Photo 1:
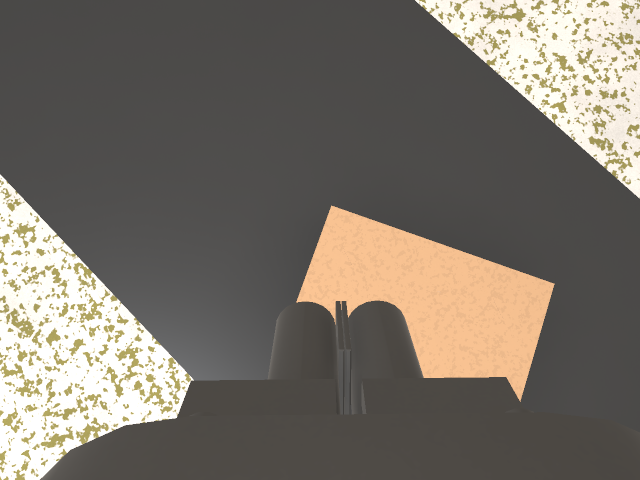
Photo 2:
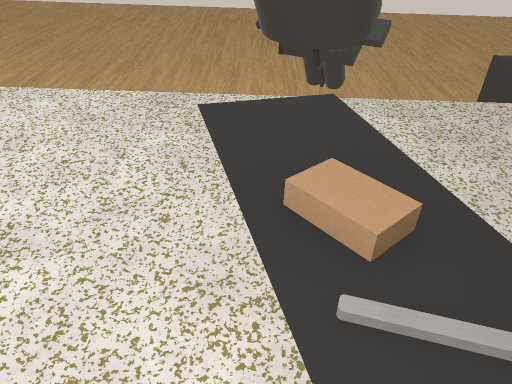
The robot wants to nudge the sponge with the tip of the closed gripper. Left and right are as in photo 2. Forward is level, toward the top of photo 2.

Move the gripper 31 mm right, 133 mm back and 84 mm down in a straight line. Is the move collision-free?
Yes.
